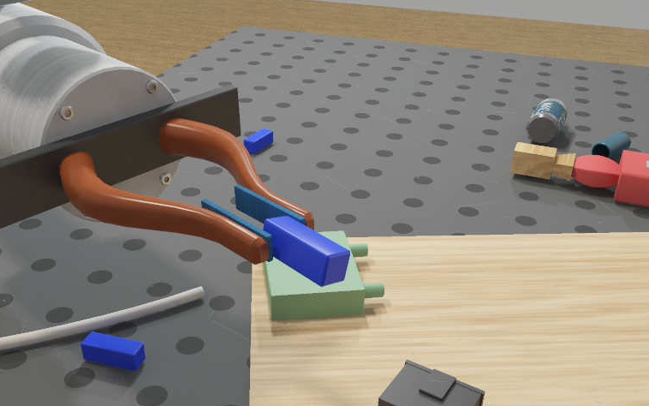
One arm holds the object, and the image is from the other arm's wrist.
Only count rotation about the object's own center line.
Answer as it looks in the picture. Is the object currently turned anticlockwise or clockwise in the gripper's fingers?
clockwise
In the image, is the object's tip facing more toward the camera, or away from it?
toward
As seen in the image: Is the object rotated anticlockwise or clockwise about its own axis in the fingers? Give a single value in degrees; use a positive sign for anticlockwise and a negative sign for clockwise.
-15
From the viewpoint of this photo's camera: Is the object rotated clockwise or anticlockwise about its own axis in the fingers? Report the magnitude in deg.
15° clockwise
